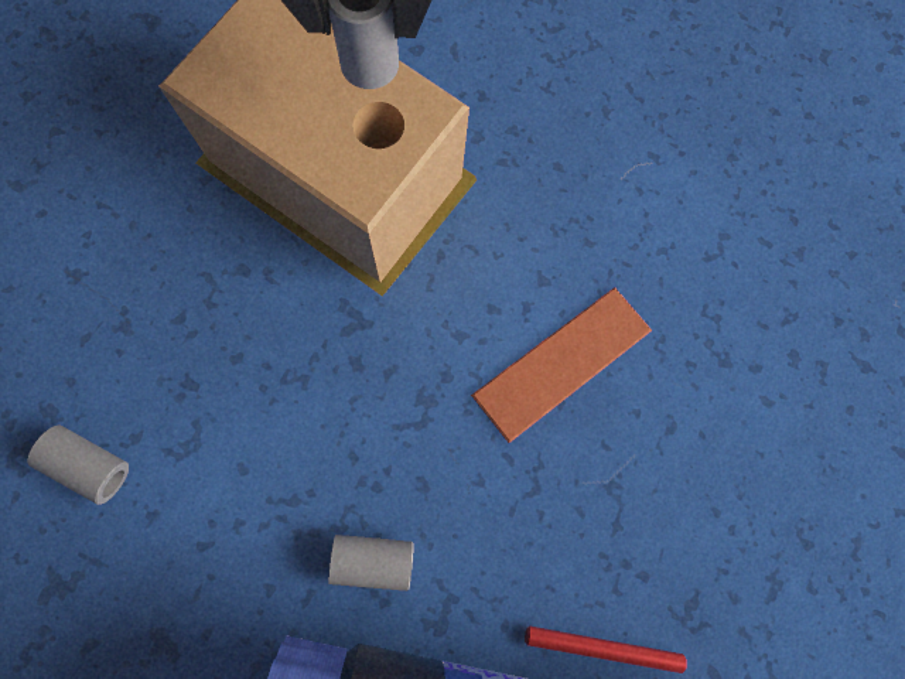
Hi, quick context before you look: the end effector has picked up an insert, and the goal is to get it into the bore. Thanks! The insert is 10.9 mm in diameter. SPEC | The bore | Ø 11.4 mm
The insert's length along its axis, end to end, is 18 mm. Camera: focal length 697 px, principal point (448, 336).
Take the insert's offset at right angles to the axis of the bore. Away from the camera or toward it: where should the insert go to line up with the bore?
Away from it
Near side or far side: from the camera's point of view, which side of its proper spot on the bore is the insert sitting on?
Near side
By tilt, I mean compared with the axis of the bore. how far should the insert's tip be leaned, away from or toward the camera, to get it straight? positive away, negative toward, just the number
+2°
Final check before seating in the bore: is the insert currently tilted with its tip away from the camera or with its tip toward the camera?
It is tilted with its tip 2° toward the camera.
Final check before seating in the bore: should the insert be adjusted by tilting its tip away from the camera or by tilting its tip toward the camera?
It should be adjusted by tilting its tip 2° away from the camera.
